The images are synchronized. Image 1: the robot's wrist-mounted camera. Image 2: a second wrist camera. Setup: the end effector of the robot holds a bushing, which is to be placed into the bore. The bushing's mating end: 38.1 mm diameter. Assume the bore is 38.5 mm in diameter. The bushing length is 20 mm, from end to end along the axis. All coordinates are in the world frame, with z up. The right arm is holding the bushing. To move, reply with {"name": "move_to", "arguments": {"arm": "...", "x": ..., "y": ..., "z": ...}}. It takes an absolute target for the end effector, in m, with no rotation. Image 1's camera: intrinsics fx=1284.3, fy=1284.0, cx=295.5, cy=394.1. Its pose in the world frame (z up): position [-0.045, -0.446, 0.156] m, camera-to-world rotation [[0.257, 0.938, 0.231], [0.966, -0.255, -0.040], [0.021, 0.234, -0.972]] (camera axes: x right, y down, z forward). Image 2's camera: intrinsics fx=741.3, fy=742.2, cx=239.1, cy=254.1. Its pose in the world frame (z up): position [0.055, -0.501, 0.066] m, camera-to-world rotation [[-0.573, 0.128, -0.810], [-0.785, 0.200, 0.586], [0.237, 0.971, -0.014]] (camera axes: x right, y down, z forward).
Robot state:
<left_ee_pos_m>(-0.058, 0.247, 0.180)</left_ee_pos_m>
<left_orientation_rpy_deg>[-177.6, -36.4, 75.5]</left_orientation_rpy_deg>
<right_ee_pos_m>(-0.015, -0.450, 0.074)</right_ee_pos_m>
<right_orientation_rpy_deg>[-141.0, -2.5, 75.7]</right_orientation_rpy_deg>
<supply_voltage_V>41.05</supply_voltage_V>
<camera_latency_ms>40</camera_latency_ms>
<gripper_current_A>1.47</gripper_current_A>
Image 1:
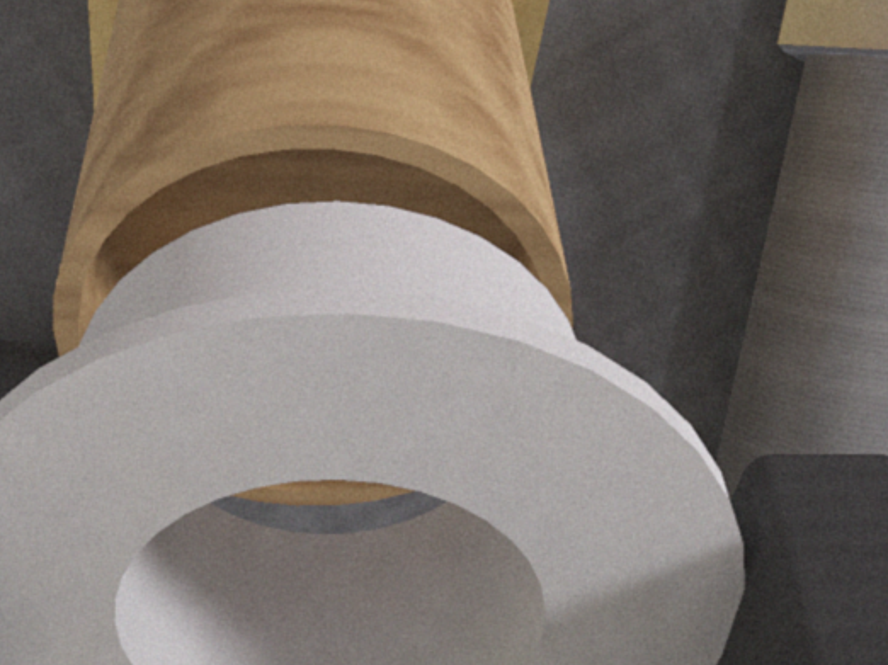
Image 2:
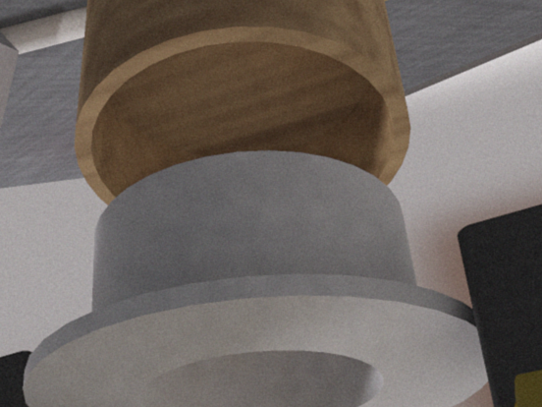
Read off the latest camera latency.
40 ms
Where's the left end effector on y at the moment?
0.247 m
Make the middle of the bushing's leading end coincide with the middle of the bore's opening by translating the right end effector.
{"name": "move_to", "arguments": {"arm": "right", "x": -0.018, "y": -0.450, "z": 0.063}}
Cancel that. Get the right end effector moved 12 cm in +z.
{"name": "move_to", "arguments": {"arm": "right", "x": -0.015, "y": -0.450, "z": 0.194}}
